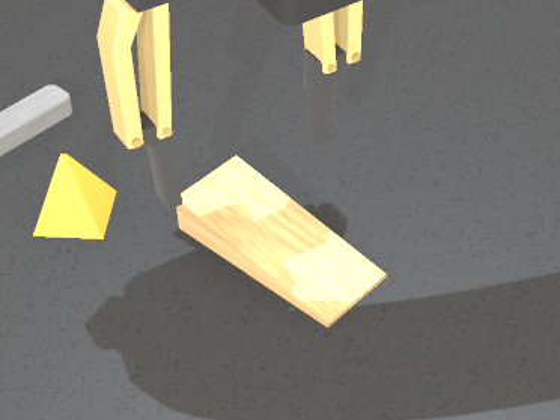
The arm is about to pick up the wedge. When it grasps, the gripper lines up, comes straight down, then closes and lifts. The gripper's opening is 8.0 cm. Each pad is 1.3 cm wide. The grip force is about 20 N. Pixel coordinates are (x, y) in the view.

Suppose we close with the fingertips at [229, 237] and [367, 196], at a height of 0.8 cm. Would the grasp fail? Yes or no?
Yes
